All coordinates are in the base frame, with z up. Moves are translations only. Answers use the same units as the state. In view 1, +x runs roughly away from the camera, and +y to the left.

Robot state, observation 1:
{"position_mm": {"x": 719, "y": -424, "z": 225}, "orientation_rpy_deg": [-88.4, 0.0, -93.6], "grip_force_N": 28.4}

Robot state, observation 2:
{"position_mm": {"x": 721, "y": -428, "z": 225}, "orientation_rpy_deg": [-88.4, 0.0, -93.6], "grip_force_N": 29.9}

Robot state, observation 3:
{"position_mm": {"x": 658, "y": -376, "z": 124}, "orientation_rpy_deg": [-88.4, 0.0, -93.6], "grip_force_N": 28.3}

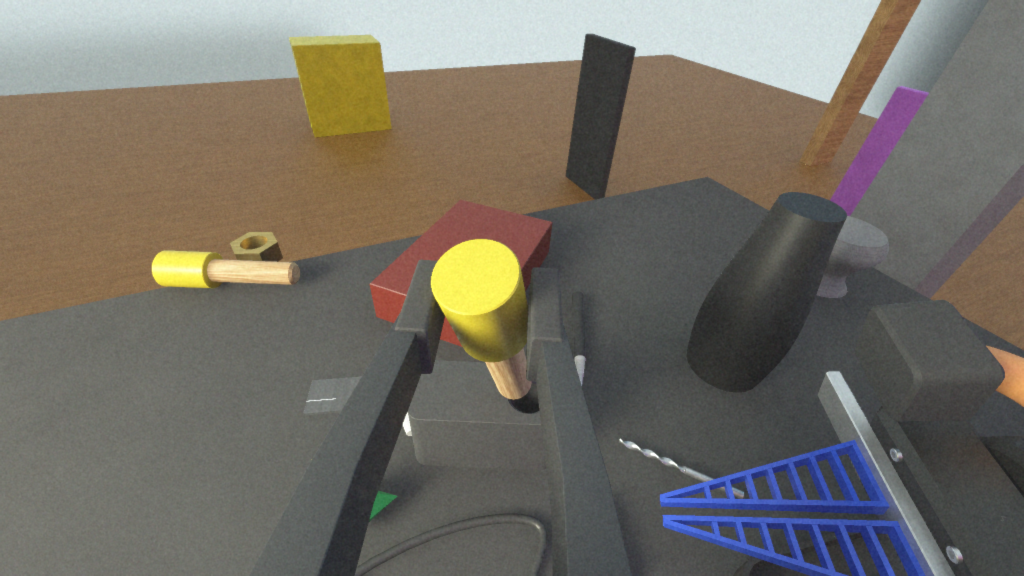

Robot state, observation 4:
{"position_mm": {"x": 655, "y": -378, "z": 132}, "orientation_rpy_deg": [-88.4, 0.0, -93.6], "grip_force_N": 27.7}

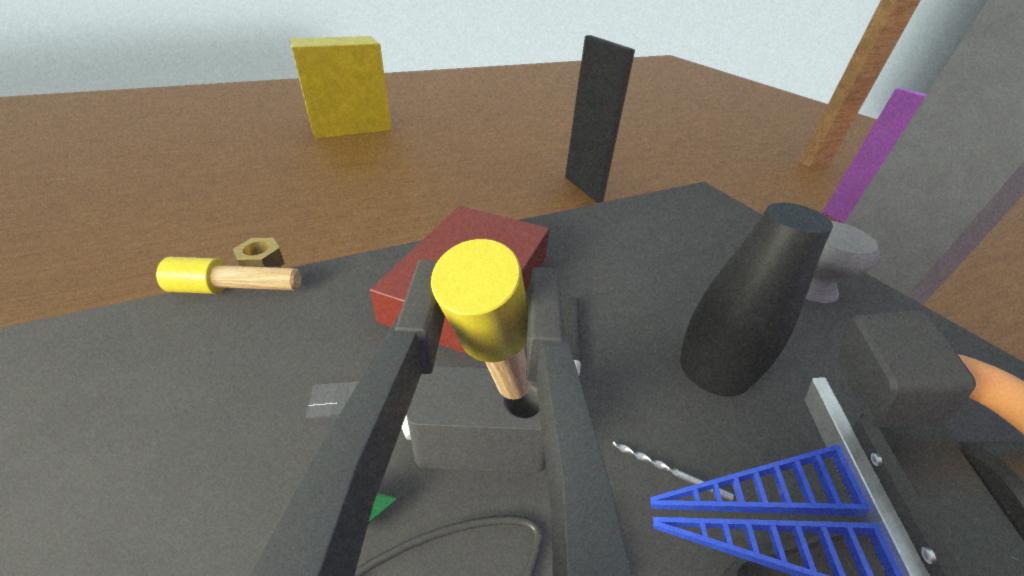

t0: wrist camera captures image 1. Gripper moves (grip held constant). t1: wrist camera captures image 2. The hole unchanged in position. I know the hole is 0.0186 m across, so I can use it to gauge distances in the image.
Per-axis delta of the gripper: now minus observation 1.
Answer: {"x": -64, "y": 46, "z": -93}
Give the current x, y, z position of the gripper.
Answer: {"x": 655, "y": -378, "z": 132}
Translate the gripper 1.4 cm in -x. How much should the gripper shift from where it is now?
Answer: {"x": -14, "y": 0, "z": 0}
